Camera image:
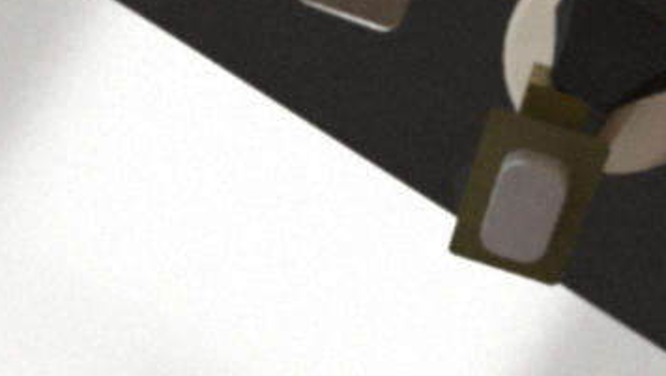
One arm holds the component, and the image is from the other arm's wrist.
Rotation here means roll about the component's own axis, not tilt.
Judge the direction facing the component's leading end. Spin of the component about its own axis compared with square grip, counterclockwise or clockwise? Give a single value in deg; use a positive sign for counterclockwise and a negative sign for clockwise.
12
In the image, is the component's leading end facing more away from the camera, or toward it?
Toward
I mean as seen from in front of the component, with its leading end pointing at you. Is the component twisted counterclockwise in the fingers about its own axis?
Yes
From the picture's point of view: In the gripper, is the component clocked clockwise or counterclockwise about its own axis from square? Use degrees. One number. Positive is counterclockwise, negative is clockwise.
12
